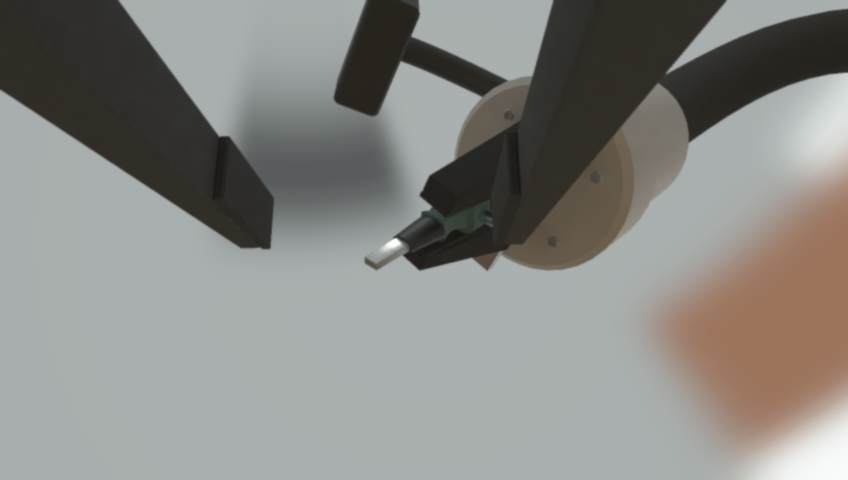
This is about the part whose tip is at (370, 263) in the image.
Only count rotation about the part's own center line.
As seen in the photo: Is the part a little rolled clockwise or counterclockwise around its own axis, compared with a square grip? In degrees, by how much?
counterclockwise, 17 deg
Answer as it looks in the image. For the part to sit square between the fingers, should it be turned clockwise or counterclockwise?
clockwise
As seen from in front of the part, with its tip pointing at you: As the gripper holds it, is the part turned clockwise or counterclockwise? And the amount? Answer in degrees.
counterclockwise, 17 deg
